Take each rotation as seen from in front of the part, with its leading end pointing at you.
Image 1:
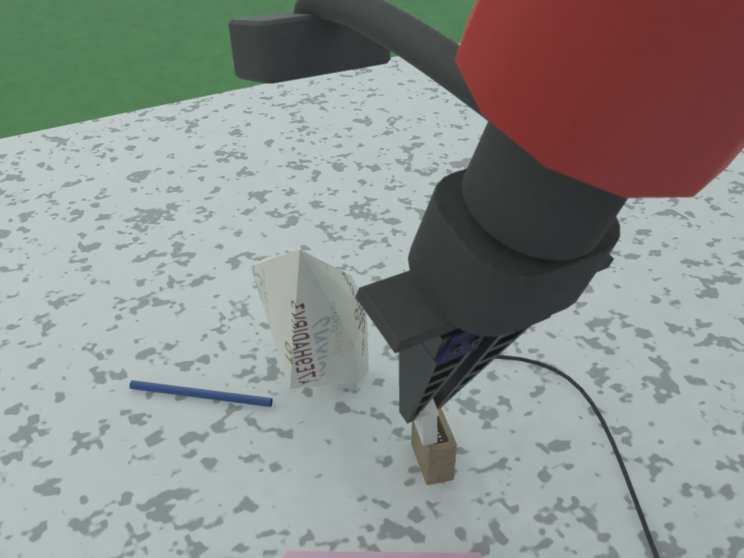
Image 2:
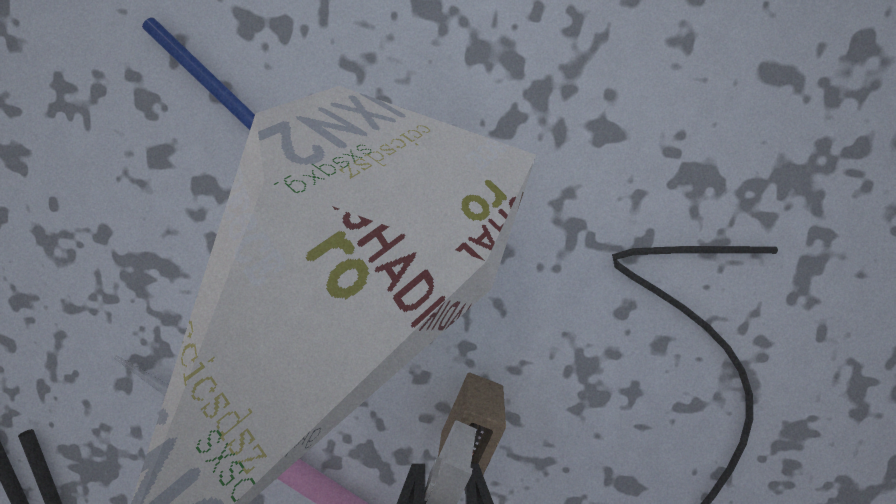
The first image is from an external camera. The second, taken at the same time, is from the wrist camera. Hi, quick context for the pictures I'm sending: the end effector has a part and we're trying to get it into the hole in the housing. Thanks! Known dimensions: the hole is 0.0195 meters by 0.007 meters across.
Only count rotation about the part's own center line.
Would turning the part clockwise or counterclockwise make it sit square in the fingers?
clockwise
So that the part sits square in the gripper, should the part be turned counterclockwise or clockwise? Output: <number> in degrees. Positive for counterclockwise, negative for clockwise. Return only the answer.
-21
